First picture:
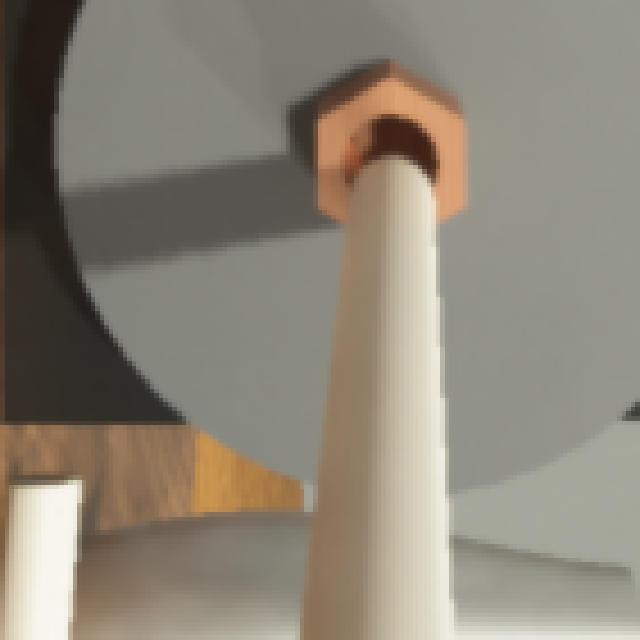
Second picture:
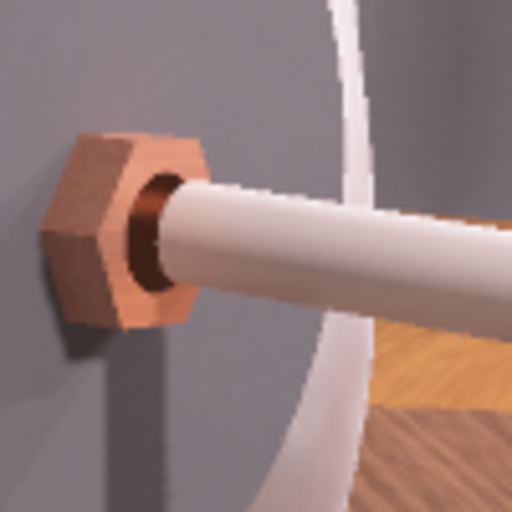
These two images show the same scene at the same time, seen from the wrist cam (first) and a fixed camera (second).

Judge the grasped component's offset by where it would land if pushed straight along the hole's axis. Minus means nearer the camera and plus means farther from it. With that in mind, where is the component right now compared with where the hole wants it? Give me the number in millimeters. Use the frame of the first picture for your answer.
+6 mm
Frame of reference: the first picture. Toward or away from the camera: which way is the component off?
Away from the camera
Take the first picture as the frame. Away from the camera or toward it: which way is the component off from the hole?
away
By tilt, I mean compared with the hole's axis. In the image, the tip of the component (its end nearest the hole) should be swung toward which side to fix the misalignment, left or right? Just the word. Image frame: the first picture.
left
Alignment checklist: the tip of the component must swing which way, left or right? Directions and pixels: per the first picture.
left
